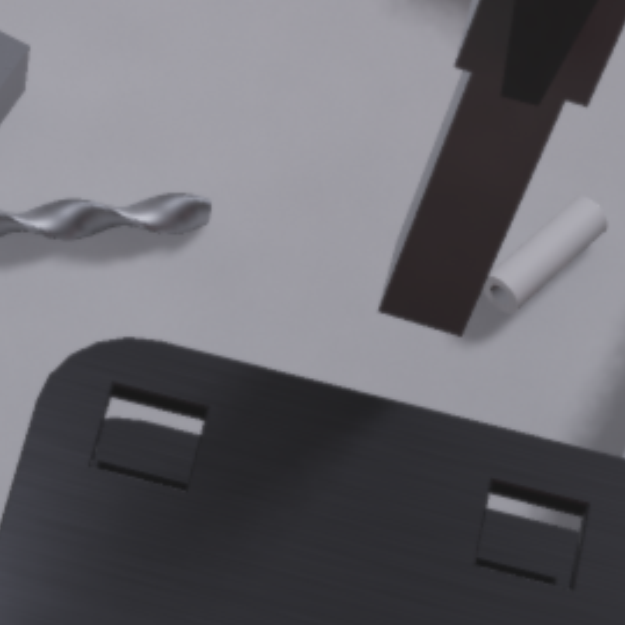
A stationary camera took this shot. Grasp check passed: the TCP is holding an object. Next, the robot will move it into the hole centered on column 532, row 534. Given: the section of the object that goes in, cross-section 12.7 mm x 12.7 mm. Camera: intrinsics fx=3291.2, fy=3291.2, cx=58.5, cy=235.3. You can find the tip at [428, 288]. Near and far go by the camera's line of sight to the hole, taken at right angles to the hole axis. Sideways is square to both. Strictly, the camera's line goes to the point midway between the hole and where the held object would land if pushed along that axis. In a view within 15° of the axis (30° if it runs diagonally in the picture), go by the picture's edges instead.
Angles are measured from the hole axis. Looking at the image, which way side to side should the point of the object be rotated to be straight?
Right
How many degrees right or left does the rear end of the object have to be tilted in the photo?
3° left.
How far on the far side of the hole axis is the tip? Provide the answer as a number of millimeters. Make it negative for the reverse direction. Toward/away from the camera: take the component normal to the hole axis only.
+31
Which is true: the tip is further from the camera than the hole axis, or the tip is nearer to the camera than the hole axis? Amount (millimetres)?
further, 31 mm
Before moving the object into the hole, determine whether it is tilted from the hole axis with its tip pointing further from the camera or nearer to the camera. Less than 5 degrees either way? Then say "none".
none
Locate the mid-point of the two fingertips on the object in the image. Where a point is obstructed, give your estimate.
[541, 13]
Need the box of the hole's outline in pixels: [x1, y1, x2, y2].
[475, 480, 587, 588]
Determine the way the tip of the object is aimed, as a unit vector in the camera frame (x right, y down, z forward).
[-0.11, 0.51, 0.85]
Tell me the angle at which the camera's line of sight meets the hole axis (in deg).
30 degrees
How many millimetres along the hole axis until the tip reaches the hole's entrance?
3 mm
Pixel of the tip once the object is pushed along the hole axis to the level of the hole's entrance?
[425, 299]
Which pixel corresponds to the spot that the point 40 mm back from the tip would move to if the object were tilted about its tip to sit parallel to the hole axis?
[478, 134]
